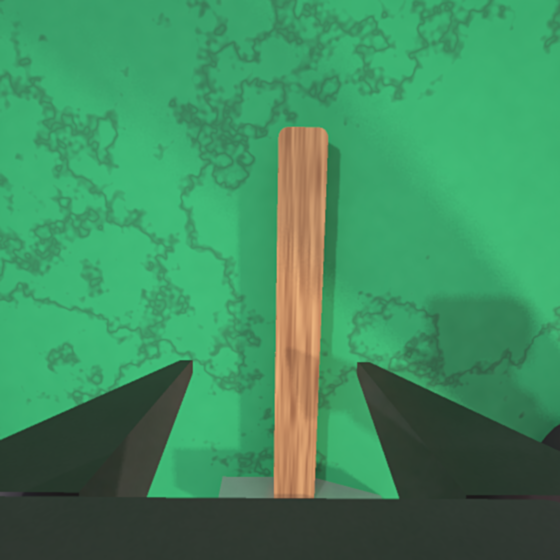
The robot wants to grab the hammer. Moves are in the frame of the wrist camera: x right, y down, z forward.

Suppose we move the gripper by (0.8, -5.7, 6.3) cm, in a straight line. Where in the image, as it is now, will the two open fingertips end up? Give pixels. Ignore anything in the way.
(234, 237) and (347, 239)

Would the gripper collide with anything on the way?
No.
